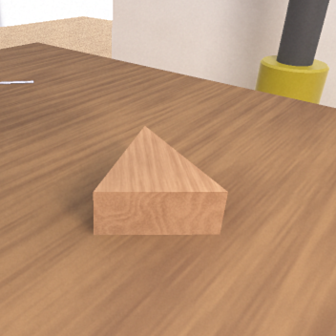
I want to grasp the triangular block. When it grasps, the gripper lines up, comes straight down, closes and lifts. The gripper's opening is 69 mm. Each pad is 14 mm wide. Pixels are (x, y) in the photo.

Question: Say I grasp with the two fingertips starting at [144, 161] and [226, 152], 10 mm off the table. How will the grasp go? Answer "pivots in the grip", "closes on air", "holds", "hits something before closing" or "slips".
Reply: hits something before closing
